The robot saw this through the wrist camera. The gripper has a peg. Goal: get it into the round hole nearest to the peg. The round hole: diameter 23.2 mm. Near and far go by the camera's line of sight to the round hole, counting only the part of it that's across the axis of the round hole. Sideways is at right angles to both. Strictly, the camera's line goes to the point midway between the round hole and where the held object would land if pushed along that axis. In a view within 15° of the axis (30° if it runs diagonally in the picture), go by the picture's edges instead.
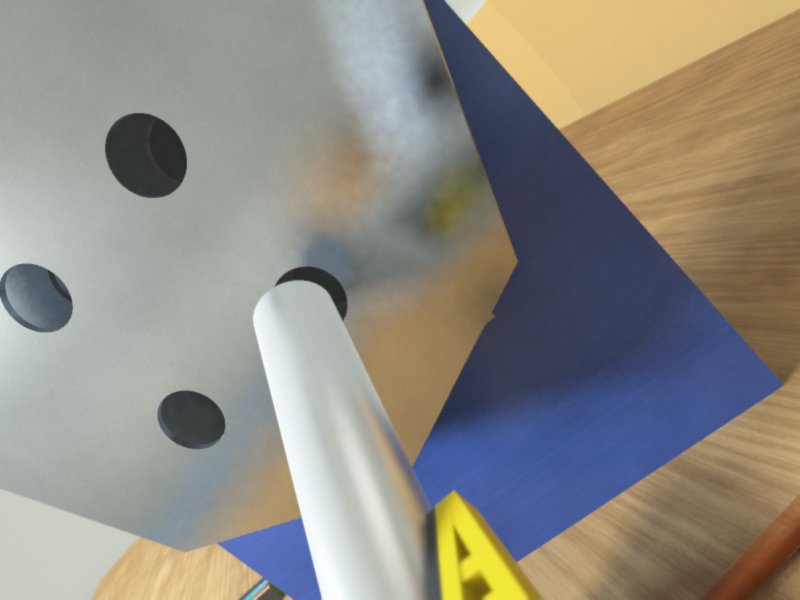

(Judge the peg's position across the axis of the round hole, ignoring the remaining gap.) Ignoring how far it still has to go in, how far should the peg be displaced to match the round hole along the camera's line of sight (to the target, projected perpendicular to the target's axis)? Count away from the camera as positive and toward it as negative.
+5 mm
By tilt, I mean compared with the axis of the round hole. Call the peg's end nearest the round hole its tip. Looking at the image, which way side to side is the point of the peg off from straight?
Left
